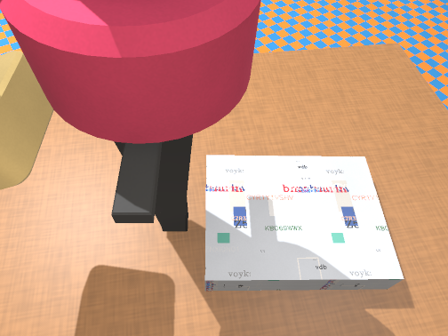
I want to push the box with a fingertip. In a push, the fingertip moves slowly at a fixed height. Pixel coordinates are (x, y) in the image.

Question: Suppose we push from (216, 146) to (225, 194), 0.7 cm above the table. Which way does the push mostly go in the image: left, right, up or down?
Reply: down

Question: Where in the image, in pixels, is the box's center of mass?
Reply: (291, 218)

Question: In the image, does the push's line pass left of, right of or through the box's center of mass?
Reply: Left of it

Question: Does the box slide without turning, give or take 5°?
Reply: No
